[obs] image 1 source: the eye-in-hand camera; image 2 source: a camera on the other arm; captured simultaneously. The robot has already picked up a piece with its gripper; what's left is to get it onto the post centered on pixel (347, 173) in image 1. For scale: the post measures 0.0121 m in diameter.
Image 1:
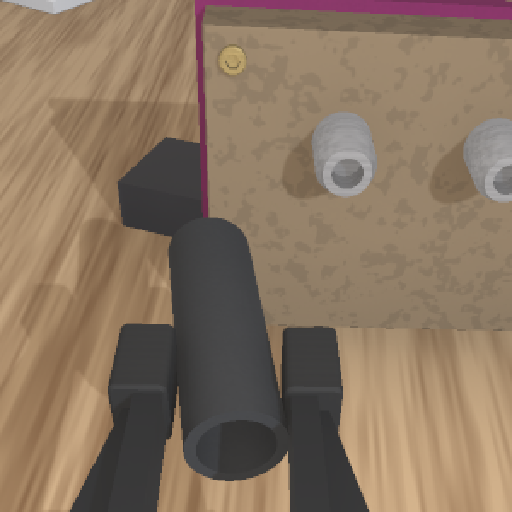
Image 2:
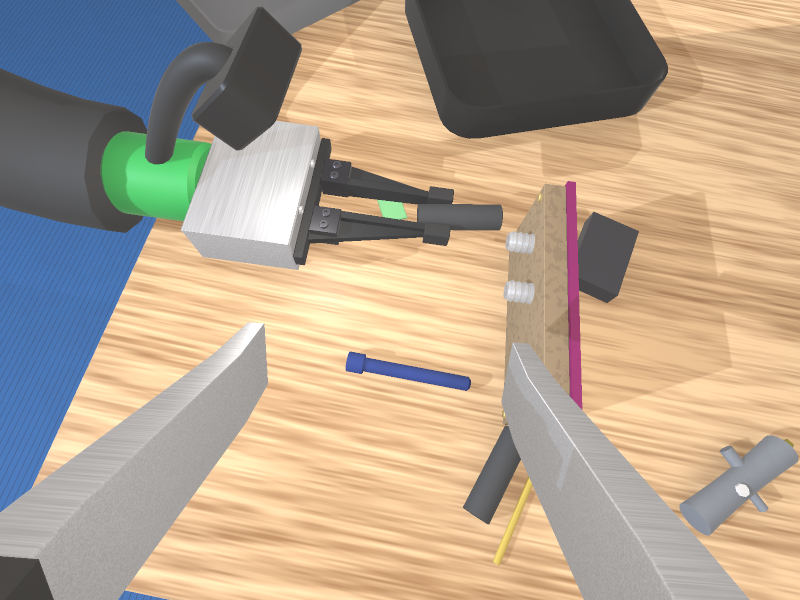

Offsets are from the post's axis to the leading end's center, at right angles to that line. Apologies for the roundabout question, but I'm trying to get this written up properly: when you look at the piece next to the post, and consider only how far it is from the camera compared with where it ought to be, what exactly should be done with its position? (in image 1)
Move it closer to the camera

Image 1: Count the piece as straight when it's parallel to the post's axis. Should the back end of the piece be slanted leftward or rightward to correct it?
It should be slanted leftward.

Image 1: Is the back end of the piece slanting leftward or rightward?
It slants rightward.

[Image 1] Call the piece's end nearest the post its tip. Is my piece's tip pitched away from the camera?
No.

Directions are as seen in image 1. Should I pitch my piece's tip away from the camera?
Yes.

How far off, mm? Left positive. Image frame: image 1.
27.3 mm

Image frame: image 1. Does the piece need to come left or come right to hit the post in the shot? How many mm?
Right, 27.3 mm

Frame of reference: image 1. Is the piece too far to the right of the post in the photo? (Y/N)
N
